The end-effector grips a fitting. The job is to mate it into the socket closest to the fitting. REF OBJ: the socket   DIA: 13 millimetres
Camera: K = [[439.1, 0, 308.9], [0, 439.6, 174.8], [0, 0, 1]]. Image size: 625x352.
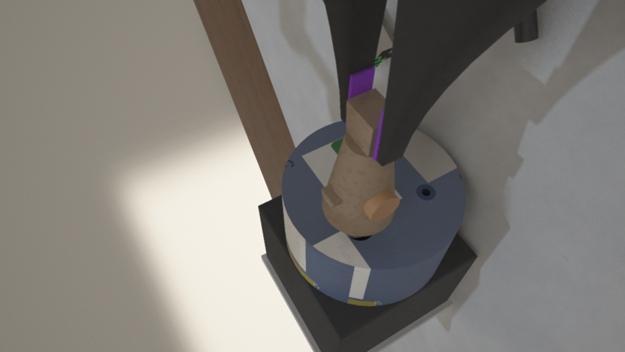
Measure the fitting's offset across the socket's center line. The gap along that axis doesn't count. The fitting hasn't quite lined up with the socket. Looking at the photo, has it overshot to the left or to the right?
It has overshot to the left.

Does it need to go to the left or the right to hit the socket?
right

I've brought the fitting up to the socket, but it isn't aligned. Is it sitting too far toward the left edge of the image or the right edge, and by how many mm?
The left edge, 2 mm

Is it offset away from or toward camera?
Toward

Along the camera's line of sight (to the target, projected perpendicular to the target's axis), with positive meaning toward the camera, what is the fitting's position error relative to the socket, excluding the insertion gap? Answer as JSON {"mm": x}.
{"mm": 1}

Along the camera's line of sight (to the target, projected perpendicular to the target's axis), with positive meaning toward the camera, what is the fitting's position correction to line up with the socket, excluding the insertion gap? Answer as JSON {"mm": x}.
{"mm": -1}
